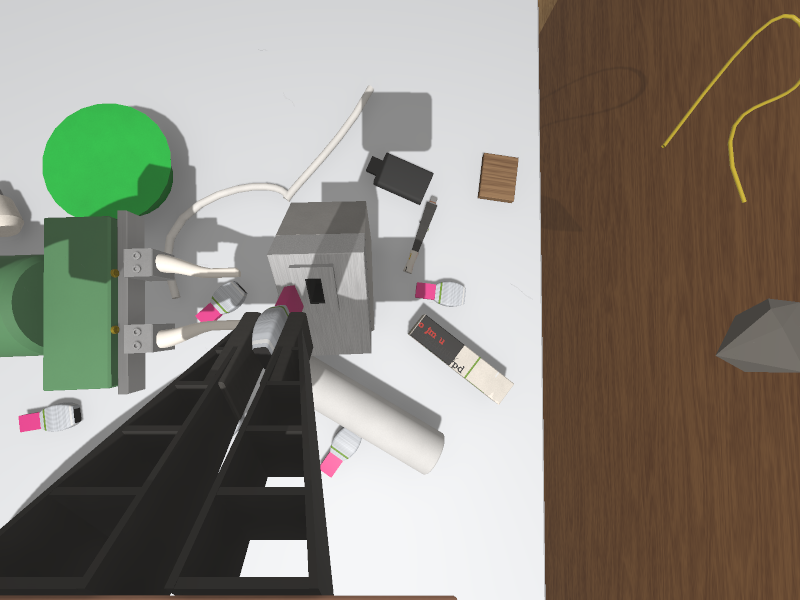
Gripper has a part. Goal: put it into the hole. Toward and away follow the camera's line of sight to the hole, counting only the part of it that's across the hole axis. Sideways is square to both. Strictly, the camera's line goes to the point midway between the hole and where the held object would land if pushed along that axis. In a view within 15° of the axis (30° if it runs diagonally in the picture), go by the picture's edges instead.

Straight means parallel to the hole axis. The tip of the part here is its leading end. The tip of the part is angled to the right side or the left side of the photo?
It is angled to the right side.

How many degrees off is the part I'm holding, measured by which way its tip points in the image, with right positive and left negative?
4°

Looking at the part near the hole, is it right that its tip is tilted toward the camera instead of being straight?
No

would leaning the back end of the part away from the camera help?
yes

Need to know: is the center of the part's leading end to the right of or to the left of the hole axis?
Left

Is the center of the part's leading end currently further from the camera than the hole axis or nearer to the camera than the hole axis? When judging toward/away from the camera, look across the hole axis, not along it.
Further

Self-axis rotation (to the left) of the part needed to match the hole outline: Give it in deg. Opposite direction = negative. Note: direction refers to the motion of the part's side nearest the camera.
-10

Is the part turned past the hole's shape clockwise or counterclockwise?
counterclockwise

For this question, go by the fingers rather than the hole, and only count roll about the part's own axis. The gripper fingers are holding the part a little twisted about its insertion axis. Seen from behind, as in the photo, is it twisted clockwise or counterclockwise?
Counterclockwise

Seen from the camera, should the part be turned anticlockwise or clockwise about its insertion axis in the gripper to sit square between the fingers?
Clockwise

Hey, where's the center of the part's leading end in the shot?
[294, 296]

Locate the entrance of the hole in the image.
[315, 291]

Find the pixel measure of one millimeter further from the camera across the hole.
1.6

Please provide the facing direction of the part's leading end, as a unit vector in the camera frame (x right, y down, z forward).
[0.00, -0.60, 0.80]

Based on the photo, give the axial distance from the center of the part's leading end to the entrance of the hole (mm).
1.8 mm

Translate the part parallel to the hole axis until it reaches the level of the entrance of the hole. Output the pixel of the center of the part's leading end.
[295, 294]
